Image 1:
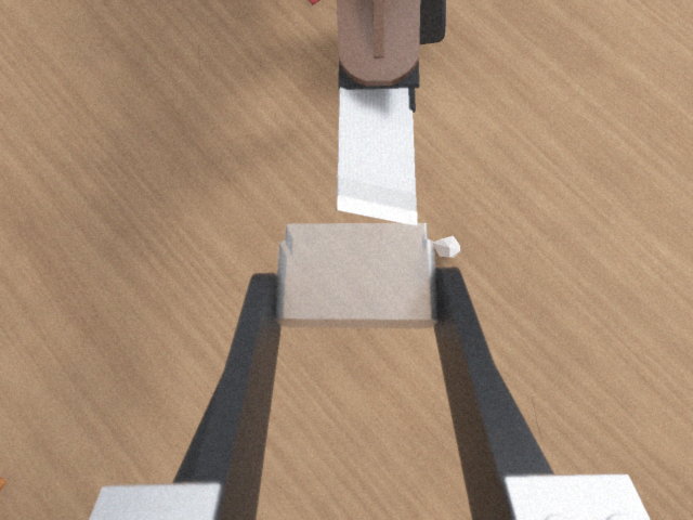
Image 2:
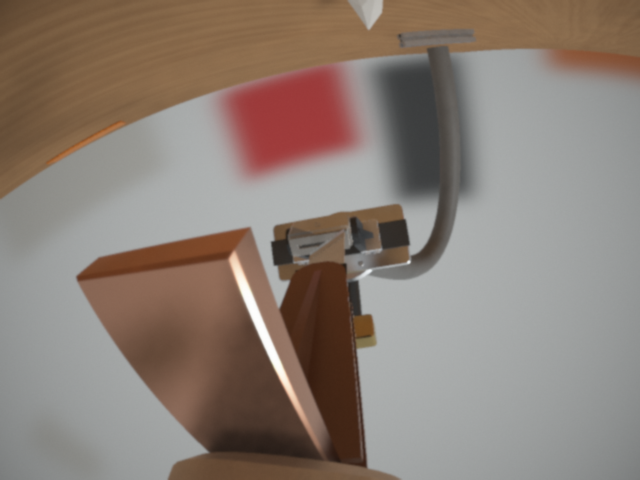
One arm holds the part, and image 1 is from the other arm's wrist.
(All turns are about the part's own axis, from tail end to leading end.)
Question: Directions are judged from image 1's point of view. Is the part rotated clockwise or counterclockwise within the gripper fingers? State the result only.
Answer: clockwise
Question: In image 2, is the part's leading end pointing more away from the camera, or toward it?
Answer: away
